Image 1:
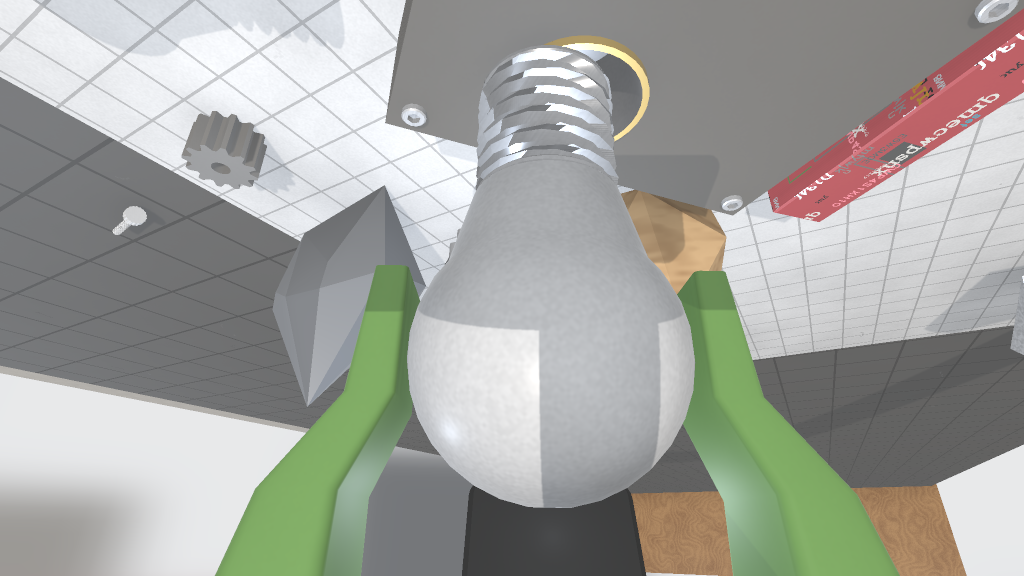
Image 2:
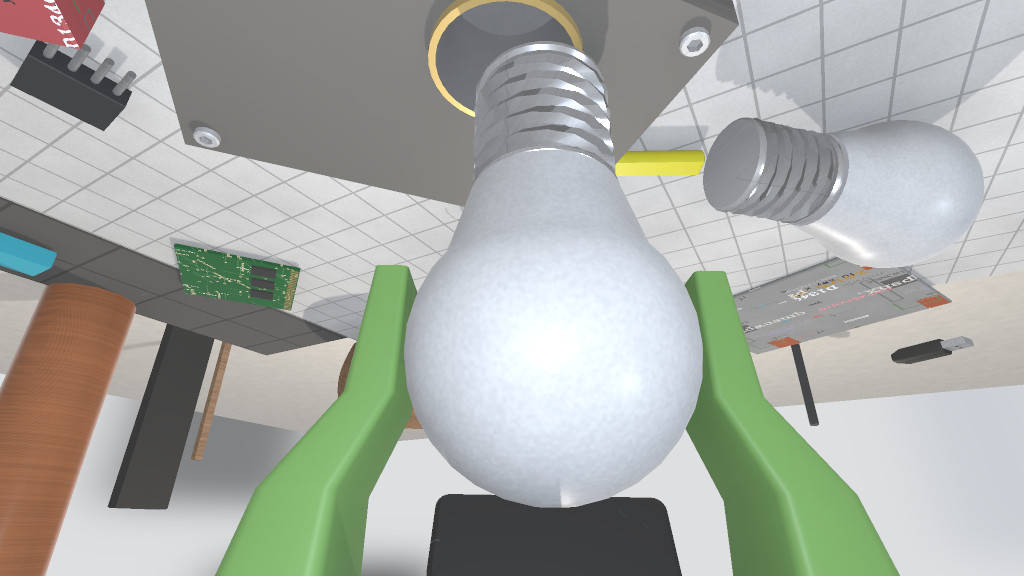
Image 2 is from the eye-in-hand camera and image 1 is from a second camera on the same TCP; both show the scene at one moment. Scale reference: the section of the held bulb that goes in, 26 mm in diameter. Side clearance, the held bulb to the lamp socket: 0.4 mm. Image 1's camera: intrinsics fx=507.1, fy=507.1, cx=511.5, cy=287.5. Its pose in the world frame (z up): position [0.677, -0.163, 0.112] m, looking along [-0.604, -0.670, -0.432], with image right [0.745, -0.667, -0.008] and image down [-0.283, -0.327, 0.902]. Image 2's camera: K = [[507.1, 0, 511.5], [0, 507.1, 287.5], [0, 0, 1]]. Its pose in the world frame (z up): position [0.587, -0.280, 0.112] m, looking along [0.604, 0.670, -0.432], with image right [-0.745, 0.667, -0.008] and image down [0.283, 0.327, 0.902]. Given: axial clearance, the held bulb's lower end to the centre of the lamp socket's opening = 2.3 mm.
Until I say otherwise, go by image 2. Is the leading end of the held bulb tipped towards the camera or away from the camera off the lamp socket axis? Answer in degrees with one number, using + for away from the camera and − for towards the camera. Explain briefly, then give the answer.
Leading end at (540, 94)
50 mm back along its center line: (549, 329)
If it were straight, that would be at (546, 332)
The difference has a component of 3.0 px towards the camera
At about 2.33 px/mm, that's 3.0 / 2.33 = 1.3 mm
Its rear end leans asin(1.3 / 50) = 1° that way, so its leading end points away from the camera
So: 1
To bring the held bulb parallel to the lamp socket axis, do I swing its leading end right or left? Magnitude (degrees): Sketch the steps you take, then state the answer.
Leading end at (540, 94)
50 mm back along its center line: (549, 329)
If it were straight, that would be at (546, 332)
The difference has a component of 2.9 px right
At about 6.51 px/mm, that's 2.9 / 6.51 = 0.4 mm
Its rear end leans asin(0.4 / 50) = 0° that way
So: 0°
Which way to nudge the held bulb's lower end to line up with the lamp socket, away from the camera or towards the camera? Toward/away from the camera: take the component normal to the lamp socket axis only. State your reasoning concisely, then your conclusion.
Image 2: leading end at (540, 94), lamp socket at (505, 67)
Image 1: leading end at (544, 95), lamp socket at (576, 104)
Let g be the gap along the axis, d the offset away from image 2's camera, and s the offset to the right in image 2
s ≈ 6.8 mm
In image 2 it looks 4.8 mm out along the axis: 0.65 g + 0.76 d - 0.04 s = 4.8
In image 1 it looks -2.3 mm out along the axis: 0.71 g - 0.7 d - 0.1 s = -2.3
Solving: g = 2.3 mm, d = 4.7 mm
So: Towards
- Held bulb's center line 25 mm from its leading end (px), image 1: (546, 202)
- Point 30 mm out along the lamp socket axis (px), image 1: (584, 227)
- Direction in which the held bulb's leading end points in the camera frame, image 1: [0.02, -0.91, 0.41]
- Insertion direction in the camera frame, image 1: [0.01, -0.90, 0.43]
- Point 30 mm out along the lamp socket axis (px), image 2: (503, 196)
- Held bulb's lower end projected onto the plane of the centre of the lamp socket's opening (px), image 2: (540, 86)
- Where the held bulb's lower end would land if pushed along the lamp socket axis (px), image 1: (544, 87)
